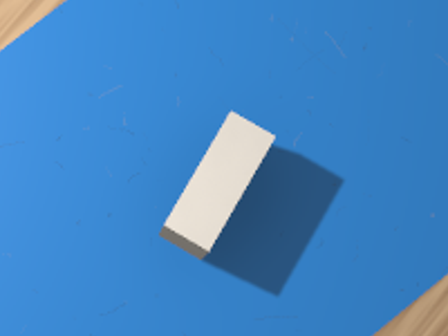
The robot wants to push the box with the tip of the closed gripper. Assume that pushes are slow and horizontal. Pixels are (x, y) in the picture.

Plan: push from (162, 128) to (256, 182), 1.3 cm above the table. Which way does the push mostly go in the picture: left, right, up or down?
right

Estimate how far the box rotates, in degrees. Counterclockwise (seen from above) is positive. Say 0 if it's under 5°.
-56
